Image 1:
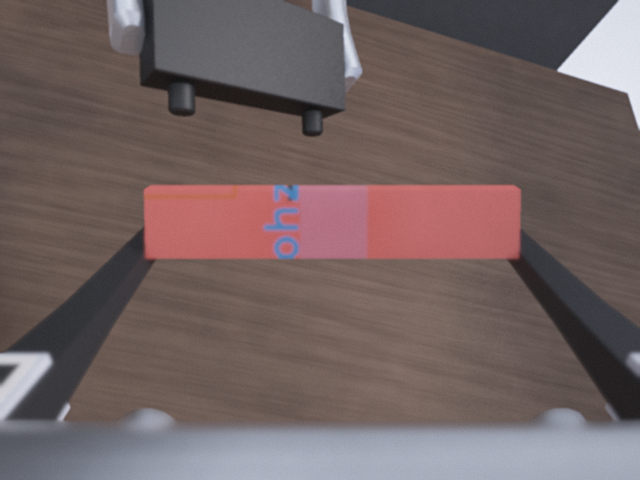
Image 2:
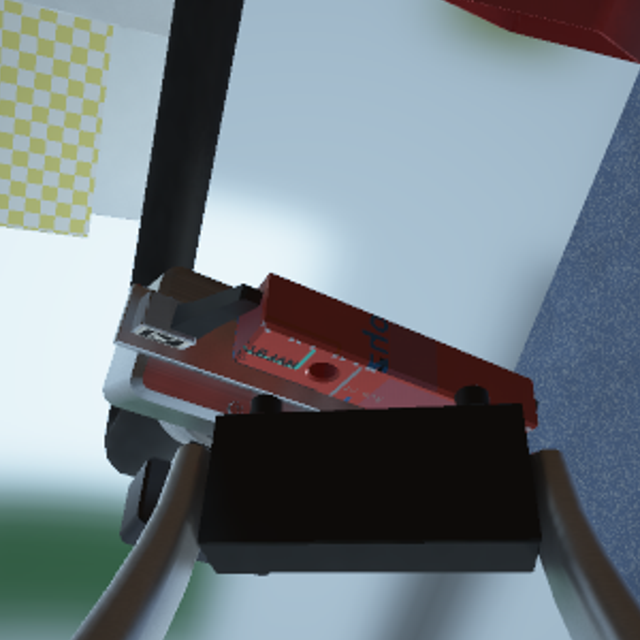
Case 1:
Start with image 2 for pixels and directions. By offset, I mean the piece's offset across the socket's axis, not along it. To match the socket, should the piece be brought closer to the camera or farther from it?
Farther
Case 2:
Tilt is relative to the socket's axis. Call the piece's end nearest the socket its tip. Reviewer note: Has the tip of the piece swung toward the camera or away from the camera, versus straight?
The tip has swung 3° away from the camera.
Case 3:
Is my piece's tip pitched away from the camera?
Yes.
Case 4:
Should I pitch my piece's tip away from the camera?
No.
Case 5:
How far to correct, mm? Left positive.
-6.1 mm
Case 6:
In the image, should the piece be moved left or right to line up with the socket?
Right
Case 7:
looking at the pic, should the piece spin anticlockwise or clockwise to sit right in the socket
clockwise
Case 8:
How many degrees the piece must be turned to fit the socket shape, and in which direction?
38° clockwise
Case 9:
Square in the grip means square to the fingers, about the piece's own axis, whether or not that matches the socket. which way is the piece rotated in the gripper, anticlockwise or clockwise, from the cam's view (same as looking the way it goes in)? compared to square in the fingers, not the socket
anticlockwise
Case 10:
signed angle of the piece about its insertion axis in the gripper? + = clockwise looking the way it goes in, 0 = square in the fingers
-5°
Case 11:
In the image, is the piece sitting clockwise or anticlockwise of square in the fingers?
anticlockwise
